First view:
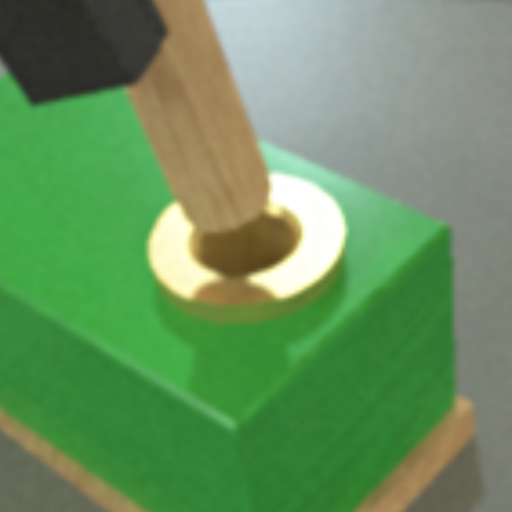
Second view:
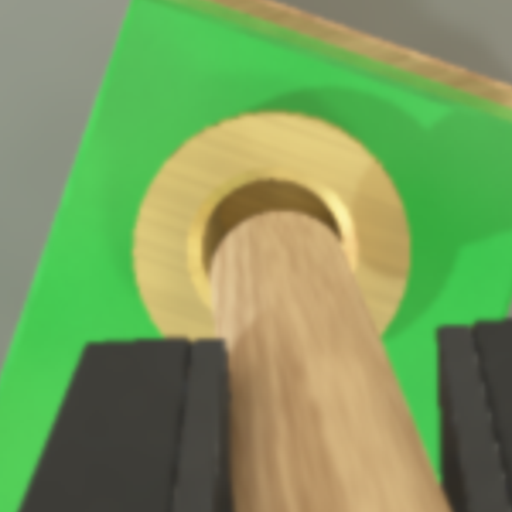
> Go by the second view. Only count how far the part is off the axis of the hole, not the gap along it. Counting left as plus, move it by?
0.9 mm
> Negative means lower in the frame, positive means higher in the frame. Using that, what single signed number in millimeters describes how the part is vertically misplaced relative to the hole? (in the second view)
-1.1 mm
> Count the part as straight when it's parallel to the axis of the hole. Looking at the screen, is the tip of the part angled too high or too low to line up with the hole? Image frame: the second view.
Too high
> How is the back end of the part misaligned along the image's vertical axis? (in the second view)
Tilted down
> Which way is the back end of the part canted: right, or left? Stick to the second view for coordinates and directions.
It's canted right.
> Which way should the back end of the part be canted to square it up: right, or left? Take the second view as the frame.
It should be canted left.
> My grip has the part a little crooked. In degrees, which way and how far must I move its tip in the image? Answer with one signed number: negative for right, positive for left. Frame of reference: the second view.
-6°
